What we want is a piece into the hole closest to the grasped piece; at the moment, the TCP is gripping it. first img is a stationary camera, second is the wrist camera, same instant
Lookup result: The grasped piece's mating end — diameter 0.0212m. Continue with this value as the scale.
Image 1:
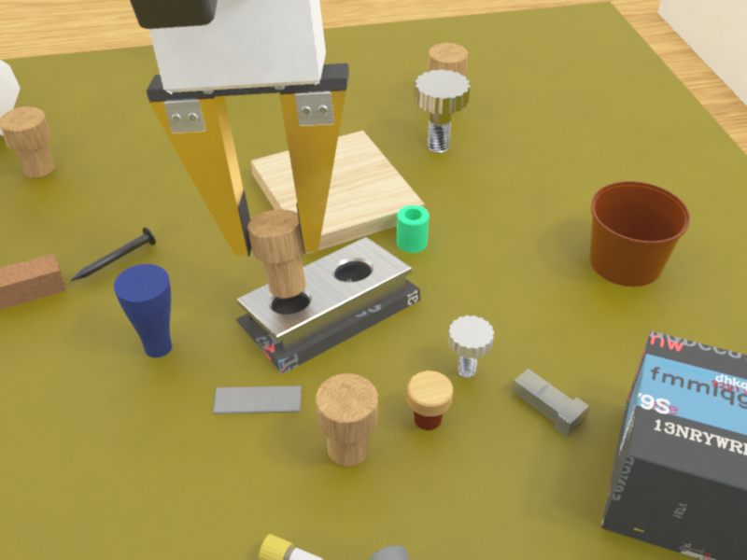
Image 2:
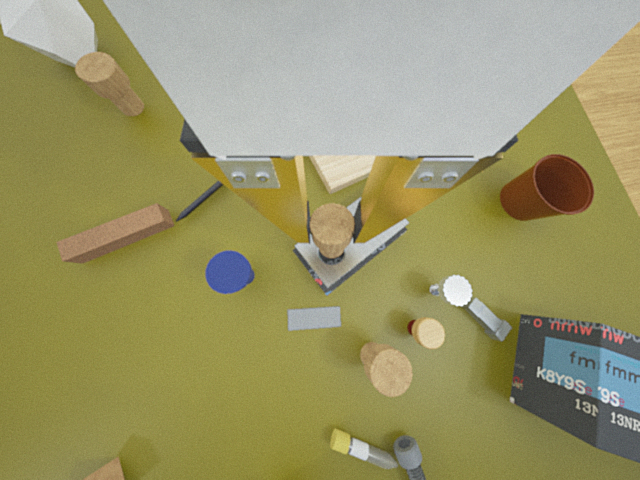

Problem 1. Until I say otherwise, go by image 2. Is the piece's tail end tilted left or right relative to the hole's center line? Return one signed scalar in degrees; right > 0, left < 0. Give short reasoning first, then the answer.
Leading end at (331, 246)
30 mm back along its center line: (331, 231)
If it were straight, that would be at (332, 233)
The difference has a component of 1.2 px left
At about 1.42 px/mm, that's 1.2 / 1.42 = 0.8 mm
Its tail end leans asin(0.8 / 30) = 2° that way, so its leading end points right
=> -2

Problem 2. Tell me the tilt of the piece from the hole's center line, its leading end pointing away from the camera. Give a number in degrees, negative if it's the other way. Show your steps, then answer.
If it were straight, the piece would be seen about 18° from end-on
It's seen about 20° from end-on
Its tail end leans 20 - 18 = 2° away from the camera, so its leading end points towards the camera
=> -2

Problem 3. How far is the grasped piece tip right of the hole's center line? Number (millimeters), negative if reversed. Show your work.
Leading end at (331, 246), hole at (331, 250)
Gap along the axis ≈ 6.8 mm
Pushed straight in, it lands at (331, 248)
Its miss has a component of 0.3 px left
Scale that way ≈ 1.17 px/mm
Offset = 0.3 / 1.17 = 0.3 mm
=> -0.3
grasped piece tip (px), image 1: (288, 289)
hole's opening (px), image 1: (290, 300)
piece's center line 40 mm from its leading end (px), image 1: (275, 229)
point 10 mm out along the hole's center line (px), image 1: (287, 286)
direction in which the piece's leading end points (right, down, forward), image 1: [0.12, 0.83, 0.55]
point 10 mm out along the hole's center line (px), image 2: (331, 247)
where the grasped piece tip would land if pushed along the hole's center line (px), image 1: (290, 299)

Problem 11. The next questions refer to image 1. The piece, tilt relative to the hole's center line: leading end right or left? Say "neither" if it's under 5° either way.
neither
